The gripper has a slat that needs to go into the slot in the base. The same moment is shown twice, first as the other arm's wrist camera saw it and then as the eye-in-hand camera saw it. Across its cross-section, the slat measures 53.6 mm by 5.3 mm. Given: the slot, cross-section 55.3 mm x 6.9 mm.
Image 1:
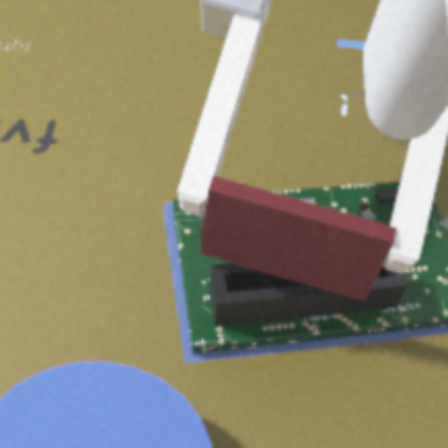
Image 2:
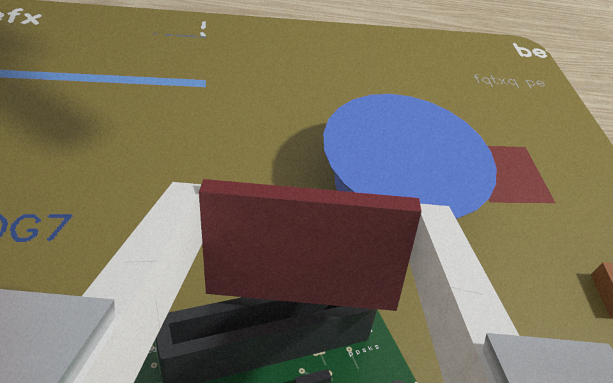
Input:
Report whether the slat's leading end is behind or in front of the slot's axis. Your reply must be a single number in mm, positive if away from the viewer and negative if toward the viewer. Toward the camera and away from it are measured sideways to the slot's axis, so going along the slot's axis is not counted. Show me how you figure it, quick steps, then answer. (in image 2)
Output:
Image 2: leading end at [301, 295], slot at [269, 312]
Image 1: leading end at [284, 270], slot at [310, 274]
Let g be the gap along the axis, d the offset away from image 2's camera, and s the offset to the right in image 2
s ≈ 8.4 mm
In image 2 it looks 5.2 mm out along the axis: 0.61 g + 0.79 d - 0.03 s = 5.2
In image 1 it looks -1.0 mm out along the axis: 0.53 g - 0.85 d - 0.01 s = -1.0
Solving: g = 4.2 mm, d = 3.7 mm
Final answer: 3.7
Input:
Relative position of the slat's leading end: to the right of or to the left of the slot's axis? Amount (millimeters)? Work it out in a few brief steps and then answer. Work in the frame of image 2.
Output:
Leading end at [301, 295], slot at [269, 312]
Gap along the axis ≈ 4.3 mm
Pushed straight in, it lands at [300, 305]
Its miss has a component of 29.5 px to the right
Scale that way ≈ 3.49 px/mm
Offset = 29.5 / 3.49 = 8.5 mm
Final answer: right, 8.5 mm
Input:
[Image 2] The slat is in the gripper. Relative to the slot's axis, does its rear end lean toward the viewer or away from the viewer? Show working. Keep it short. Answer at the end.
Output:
If it were straight, the slat would be seen about 40° from end-on
It's seen about 42° from end-on
Its rear end leans 42 - 40 = 2° away from the viewer, so its leading end points toward the viewer
Final answer: away
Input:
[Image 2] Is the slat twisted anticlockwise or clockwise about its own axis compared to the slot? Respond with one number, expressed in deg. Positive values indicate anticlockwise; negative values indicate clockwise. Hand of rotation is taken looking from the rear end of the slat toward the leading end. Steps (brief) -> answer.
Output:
Across its leading end, its midline runs from [207, 287] to [395, 304]
Matched to the slot, that would run from [207, 317] to [386, 276]
So it's rolled about 23° clockwise
Final answer: -23
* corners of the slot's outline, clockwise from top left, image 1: [223, 273], [390, 257], [395, 276], [226, 292]
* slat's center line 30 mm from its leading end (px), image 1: [299, 220]
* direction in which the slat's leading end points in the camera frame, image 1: [-0.09, 0.46, 0.88]
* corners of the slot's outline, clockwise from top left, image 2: [168, 323], [353, 283], [362, 301], [172, 344]
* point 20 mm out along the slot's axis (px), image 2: [274, 264]
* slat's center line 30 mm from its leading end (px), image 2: [308, 215]
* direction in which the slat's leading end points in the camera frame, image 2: [-0.06, 0.79, 0.61]
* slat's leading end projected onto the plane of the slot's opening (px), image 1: [282, 277]
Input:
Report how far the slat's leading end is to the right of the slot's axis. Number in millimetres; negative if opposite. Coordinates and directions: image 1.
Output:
-8.5
